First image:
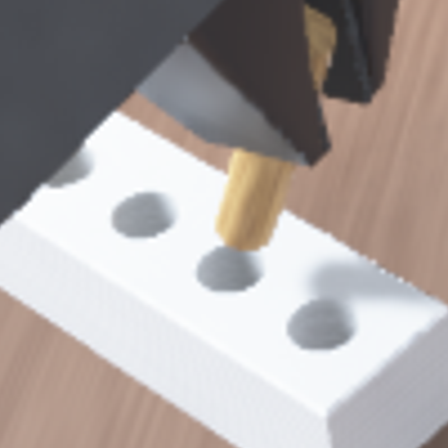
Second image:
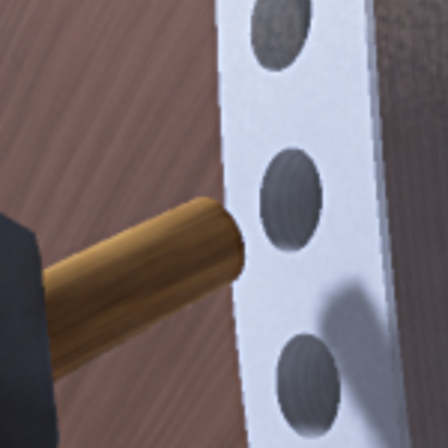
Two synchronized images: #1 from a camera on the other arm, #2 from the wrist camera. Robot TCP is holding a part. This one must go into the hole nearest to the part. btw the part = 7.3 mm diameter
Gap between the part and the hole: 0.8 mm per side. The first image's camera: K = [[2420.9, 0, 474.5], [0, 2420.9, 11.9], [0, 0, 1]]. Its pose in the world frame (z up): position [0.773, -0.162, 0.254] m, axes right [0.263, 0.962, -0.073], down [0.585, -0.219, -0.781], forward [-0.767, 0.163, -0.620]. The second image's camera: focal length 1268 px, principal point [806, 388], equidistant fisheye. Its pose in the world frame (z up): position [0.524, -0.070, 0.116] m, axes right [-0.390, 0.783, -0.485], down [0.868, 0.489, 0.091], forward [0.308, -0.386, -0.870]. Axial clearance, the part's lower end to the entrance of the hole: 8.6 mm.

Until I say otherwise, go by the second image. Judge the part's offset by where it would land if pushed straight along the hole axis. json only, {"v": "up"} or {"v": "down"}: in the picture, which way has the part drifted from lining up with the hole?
{"v": "down"}
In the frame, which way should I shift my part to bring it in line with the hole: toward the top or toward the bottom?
top
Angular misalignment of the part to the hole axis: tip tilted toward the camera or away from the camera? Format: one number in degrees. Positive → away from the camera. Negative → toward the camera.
9
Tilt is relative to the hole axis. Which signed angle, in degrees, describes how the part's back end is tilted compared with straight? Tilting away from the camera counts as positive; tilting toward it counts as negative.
-9°
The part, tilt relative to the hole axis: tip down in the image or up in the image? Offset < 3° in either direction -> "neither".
up
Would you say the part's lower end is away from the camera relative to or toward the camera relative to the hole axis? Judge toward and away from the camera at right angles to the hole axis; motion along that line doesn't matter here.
toward
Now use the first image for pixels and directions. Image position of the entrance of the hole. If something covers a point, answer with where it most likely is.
[231, 268]
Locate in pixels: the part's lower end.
[244, 226]
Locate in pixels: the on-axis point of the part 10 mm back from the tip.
[260, 175]
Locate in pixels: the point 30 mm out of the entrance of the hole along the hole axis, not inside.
[195, 79]
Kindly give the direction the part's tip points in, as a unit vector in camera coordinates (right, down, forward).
[-0.25, 0.66, 0.71]
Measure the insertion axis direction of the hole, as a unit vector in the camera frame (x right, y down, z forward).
[0.07, 0.78, 0.62]
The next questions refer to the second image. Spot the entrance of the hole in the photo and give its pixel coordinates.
[289, 200]
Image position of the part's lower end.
[212, 241]
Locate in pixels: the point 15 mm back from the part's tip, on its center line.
[72, 313]
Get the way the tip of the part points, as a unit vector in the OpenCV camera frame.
[0.34, -0.41, 0.85]
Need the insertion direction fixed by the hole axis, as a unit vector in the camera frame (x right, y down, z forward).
[0.48, -0.09, 0.87]
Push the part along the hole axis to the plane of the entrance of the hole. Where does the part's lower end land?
[296, 240]
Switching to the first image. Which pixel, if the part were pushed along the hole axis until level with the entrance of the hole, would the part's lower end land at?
[254, 278]
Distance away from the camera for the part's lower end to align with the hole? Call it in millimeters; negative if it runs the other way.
2
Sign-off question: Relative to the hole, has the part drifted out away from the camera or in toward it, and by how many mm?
In toward the camera, 2 mm
